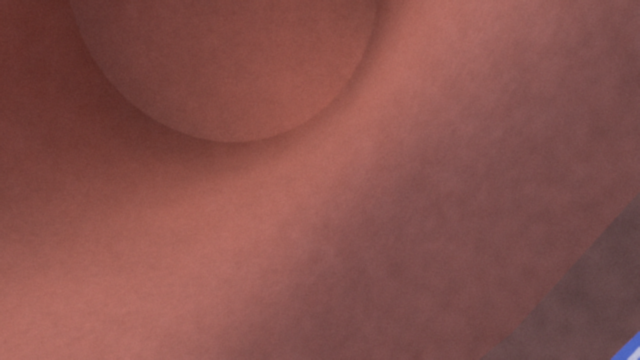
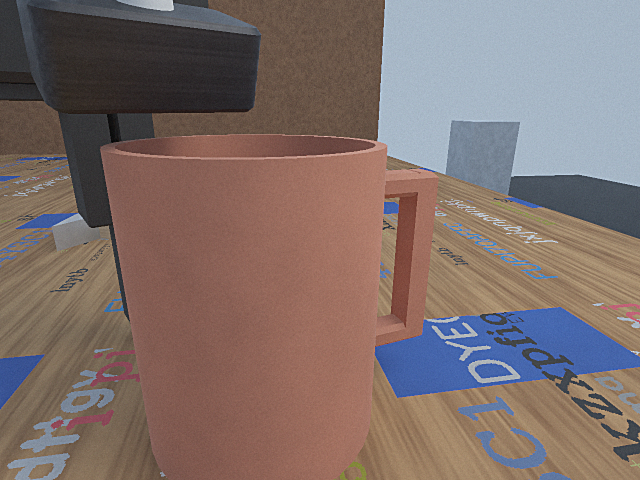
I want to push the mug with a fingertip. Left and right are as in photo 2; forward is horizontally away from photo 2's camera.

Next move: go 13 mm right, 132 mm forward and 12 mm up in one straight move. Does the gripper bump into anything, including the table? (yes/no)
no
